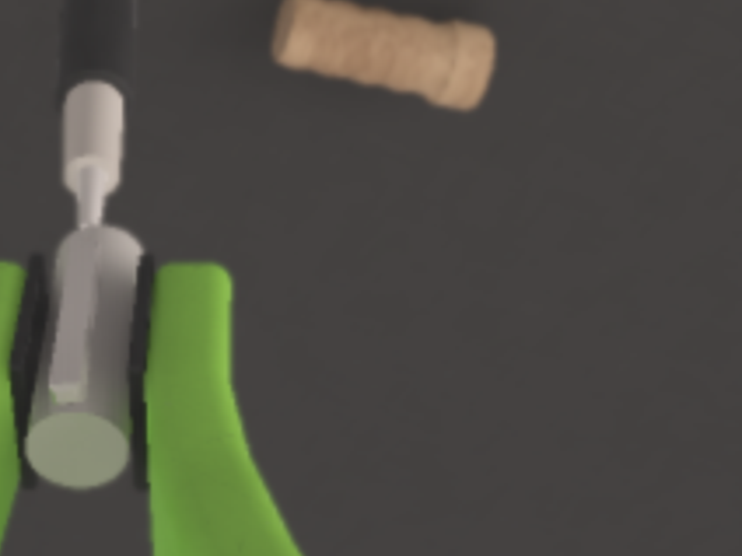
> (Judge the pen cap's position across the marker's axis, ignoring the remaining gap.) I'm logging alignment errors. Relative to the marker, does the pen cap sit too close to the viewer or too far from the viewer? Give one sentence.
It sits too far from the viewer.
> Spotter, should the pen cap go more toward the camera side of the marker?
Yes
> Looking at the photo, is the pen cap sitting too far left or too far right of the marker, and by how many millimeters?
Too far right, 1 mm
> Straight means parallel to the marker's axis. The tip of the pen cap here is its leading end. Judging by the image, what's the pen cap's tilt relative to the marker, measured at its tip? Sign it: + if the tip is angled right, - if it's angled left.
3°
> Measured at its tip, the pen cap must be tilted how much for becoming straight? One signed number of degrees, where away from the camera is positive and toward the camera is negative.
-7°
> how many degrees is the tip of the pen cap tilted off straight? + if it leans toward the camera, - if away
-7°
